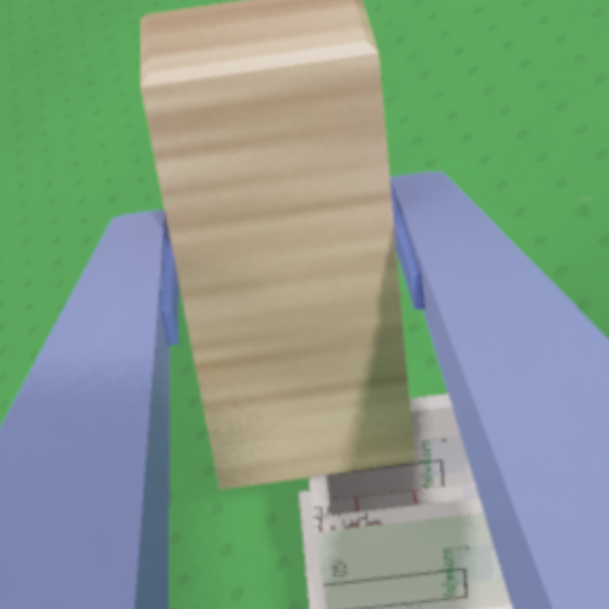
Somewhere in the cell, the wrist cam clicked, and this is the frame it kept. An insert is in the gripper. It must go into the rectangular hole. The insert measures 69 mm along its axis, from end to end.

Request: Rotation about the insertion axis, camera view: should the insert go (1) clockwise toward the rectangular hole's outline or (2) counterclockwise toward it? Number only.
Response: 1
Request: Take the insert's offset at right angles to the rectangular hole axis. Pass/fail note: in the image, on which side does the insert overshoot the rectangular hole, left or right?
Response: Left
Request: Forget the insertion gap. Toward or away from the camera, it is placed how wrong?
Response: Too much toward the camera
